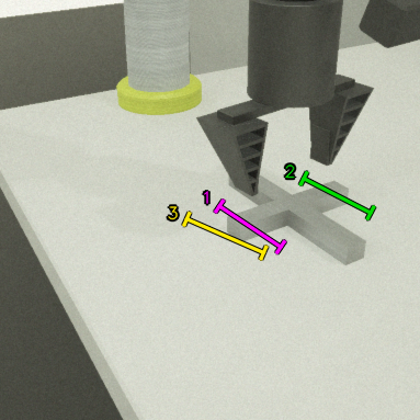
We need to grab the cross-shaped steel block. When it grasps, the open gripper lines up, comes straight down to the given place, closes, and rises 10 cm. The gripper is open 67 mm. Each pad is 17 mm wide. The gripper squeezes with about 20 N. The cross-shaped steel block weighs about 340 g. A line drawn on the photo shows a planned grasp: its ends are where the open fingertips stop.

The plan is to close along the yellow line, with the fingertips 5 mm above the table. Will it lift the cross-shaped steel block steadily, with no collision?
No.
